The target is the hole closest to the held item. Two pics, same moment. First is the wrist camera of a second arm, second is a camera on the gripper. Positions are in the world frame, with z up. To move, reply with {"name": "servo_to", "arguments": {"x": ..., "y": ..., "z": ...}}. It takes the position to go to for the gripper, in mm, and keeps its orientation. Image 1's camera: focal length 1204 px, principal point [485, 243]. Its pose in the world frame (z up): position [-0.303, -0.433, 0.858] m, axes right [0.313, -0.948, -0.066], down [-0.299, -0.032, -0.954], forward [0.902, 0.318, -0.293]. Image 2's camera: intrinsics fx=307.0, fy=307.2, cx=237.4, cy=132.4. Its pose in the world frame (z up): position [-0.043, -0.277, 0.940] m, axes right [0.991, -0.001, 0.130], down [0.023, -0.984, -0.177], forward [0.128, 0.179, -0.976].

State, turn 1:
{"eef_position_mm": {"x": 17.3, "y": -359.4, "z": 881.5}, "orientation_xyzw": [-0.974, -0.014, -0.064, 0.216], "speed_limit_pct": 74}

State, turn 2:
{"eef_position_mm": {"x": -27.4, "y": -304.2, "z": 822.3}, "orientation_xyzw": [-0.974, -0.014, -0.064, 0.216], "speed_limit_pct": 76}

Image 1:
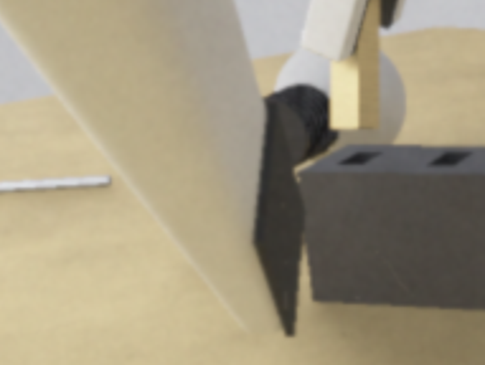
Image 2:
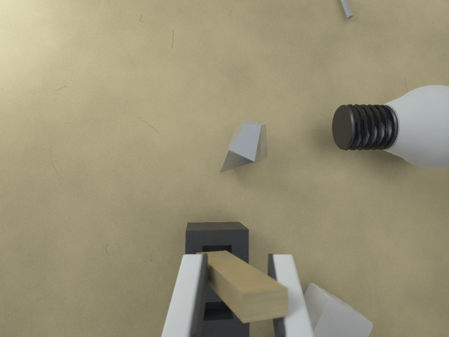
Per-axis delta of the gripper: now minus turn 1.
{"x": -44.7, "y": 55.2, "z": -59.2}
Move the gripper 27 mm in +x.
{"name": "servo_to", "arguments": {"x": -0.4, "y": -304.2, "z": 822.3}}
